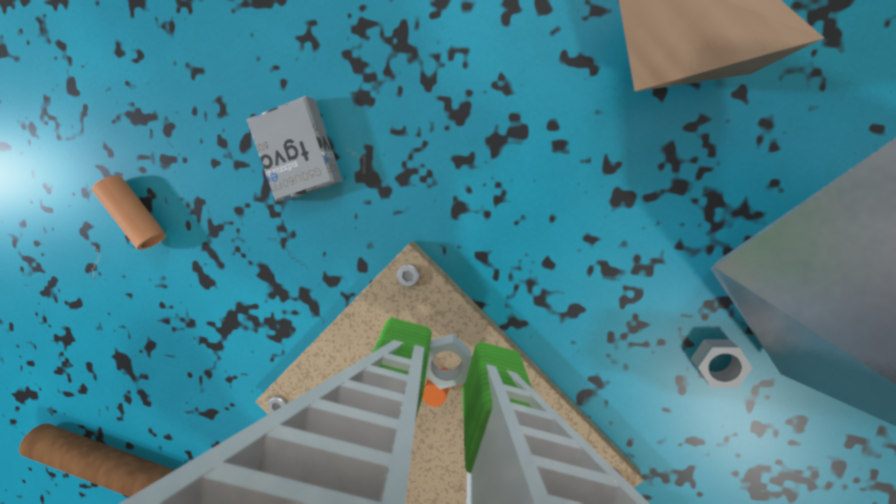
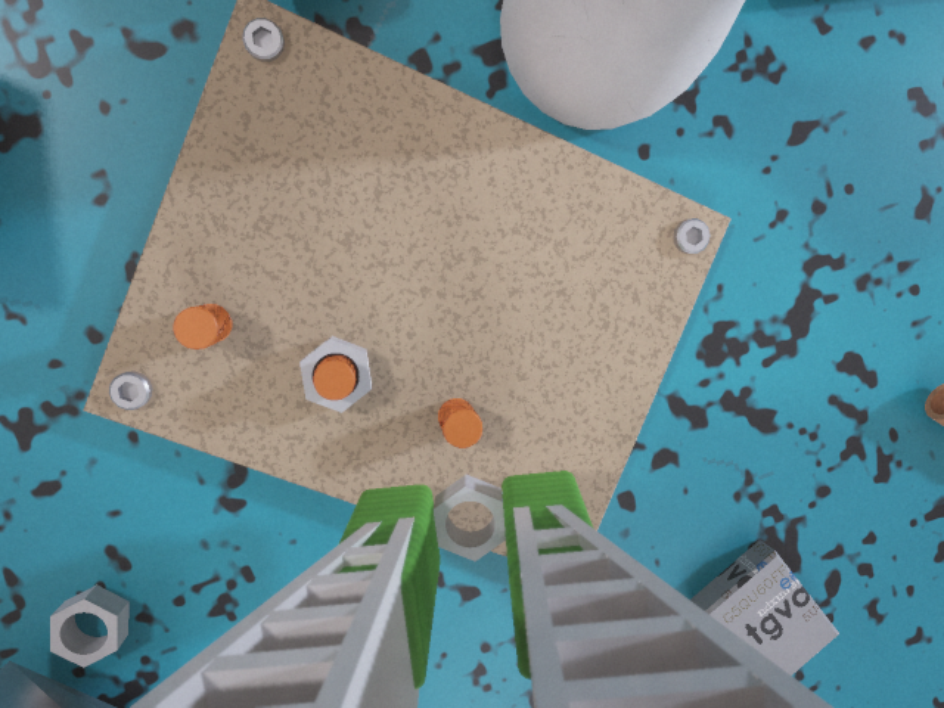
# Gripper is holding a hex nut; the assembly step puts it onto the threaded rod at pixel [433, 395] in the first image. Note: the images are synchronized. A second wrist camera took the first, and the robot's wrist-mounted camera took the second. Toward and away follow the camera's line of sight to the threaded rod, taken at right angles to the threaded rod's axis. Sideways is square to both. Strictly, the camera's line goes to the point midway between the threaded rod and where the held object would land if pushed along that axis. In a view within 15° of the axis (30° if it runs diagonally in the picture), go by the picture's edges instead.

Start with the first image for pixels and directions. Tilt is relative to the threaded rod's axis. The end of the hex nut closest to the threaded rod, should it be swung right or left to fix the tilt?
It should be swung right.
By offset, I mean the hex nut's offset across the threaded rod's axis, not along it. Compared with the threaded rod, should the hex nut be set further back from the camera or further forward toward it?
Further back
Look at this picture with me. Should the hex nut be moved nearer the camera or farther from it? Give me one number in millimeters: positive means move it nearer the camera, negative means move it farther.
-12 mm
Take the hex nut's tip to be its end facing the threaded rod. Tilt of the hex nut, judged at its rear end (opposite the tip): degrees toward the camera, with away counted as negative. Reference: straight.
3.6°
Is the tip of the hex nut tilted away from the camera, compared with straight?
Yes
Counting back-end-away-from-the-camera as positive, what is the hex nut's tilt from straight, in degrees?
-3.6 degrees
